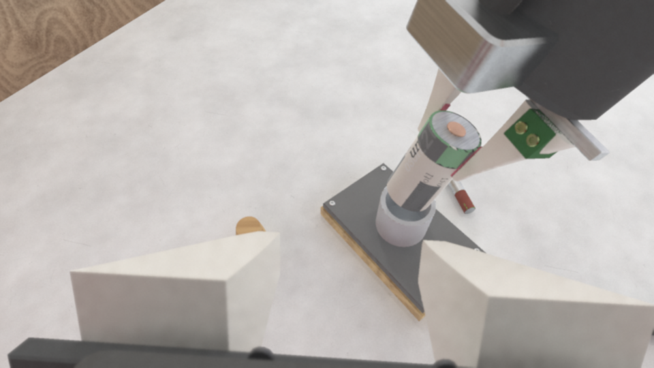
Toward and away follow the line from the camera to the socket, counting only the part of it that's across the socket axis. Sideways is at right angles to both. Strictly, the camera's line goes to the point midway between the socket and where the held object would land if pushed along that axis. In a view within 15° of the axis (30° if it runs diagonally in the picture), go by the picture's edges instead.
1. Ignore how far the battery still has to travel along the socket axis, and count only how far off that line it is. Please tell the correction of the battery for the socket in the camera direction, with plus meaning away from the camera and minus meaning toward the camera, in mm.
+3.2 mm

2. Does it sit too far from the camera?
No.

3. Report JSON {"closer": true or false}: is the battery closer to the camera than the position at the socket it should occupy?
{"closer": true}

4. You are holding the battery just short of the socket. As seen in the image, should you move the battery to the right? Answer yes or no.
Yes

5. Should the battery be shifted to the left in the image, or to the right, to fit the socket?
It should be shifted to the right.

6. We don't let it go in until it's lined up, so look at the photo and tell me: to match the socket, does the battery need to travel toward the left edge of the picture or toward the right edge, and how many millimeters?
Toward the right edge, 1.8 mm

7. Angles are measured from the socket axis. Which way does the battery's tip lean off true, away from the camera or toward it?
Toward

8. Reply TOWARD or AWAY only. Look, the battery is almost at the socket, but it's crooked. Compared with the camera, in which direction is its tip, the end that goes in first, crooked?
TOWARD

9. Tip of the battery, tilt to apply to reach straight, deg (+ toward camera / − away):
-8°

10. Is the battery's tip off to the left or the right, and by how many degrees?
The left, 14°
